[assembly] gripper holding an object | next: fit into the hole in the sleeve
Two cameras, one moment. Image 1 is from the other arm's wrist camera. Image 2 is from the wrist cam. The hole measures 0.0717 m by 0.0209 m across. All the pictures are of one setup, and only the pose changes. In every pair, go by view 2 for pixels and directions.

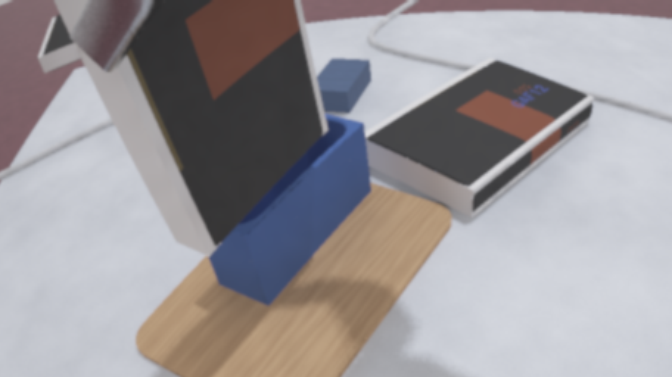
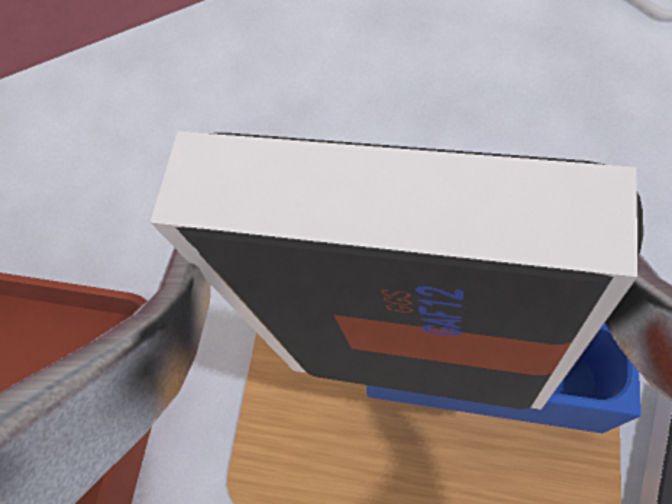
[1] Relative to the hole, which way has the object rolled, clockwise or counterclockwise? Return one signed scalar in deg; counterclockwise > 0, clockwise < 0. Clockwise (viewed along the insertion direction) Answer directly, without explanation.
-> -1

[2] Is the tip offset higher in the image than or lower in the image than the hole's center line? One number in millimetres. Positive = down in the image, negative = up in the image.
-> 6.1

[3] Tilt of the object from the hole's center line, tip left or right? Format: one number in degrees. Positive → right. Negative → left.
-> 5

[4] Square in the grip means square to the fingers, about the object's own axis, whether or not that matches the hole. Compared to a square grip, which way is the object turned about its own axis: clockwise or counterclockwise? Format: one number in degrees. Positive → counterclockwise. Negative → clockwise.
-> -11
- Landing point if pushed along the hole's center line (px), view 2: (415, 370)

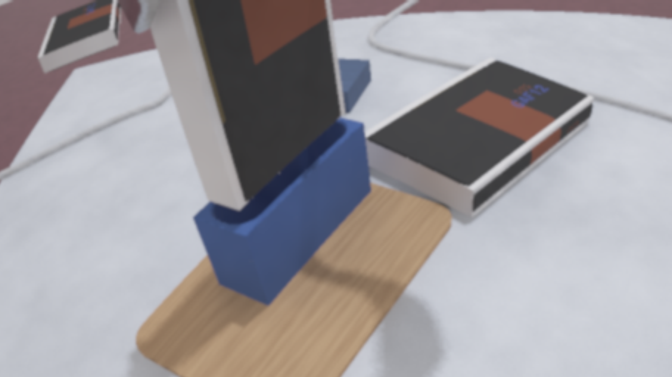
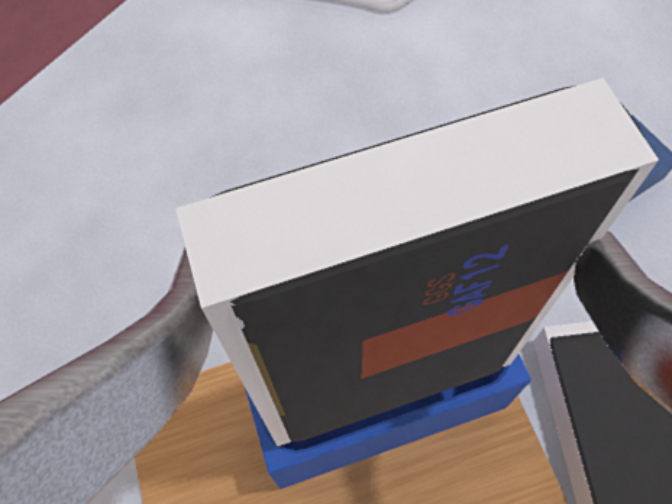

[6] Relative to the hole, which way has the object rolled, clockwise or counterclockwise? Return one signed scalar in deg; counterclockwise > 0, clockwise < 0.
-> 0

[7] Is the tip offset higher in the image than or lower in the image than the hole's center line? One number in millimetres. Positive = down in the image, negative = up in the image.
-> 0.7

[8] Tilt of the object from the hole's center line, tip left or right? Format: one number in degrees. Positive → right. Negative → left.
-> 0

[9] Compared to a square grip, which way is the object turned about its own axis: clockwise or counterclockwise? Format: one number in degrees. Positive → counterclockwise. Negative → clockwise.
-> 17
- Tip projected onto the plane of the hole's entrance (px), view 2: (386, 381)

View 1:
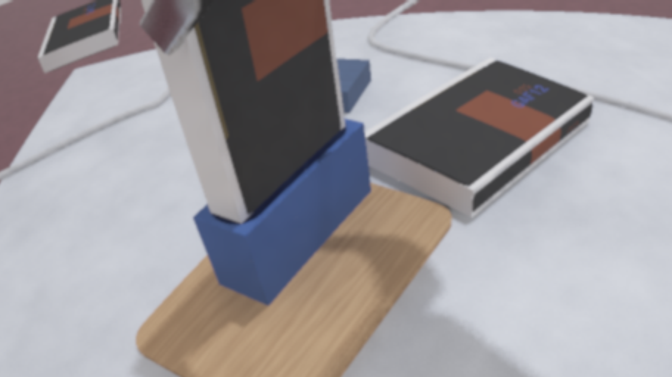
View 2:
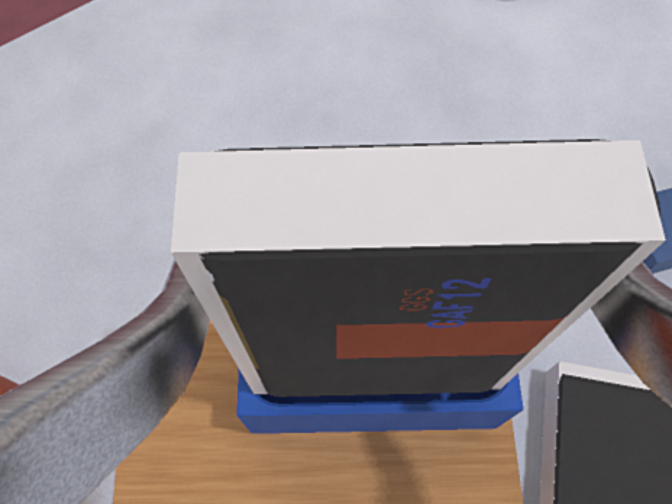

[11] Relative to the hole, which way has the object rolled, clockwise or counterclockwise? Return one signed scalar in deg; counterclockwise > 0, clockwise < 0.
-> 0

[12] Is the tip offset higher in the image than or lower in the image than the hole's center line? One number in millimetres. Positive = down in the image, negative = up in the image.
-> 0.0

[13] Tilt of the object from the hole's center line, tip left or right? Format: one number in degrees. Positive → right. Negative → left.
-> 0

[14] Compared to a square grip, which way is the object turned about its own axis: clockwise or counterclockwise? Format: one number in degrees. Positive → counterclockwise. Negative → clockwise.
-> 0
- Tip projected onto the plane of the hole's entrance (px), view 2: (377, 362)

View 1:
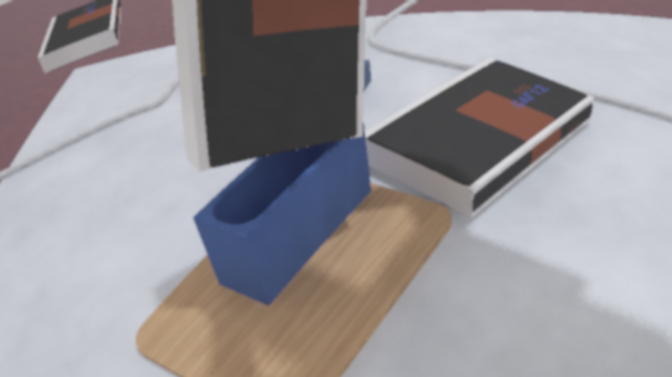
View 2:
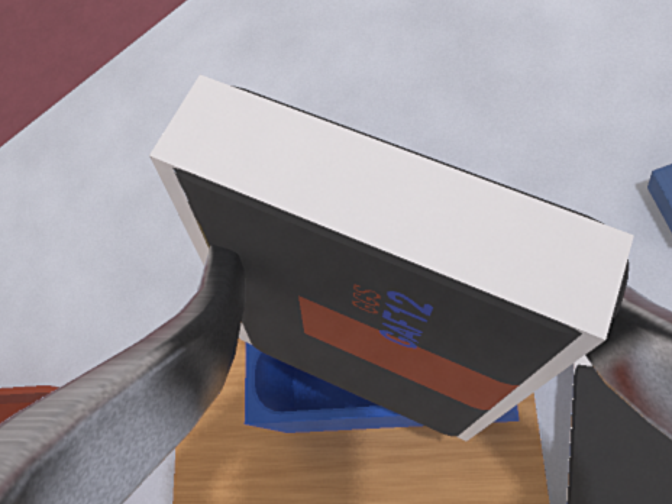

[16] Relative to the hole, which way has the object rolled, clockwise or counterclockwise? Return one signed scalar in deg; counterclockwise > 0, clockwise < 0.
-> -25

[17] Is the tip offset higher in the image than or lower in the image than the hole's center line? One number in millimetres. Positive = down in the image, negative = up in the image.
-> -0.2

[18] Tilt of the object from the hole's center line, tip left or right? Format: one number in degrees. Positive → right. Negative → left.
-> -16

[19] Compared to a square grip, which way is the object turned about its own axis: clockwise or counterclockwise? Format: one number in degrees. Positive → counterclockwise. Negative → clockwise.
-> -25
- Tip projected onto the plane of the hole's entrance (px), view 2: (369, 367)

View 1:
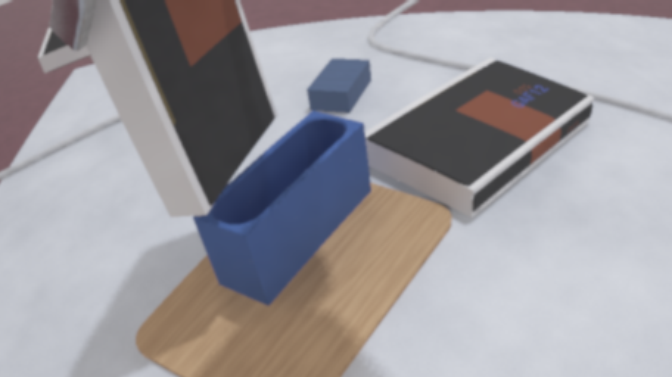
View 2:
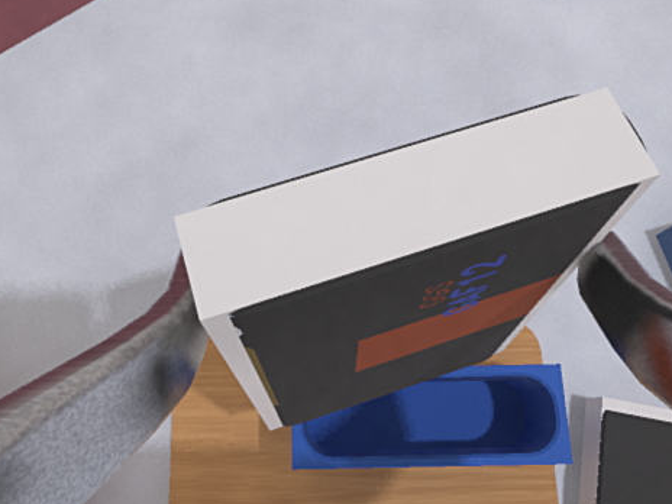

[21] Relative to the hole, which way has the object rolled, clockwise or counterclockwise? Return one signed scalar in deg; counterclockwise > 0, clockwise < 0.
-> 17

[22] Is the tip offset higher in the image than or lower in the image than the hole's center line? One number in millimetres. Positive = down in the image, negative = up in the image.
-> -14.2

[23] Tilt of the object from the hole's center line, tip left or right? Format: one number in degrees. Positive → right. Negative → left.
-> 0

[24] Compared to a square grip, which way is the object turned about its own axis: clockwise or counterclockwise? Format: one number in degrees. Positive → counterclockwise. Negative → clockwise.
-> 17
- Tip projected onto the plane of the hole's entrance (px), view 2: (378, 364)
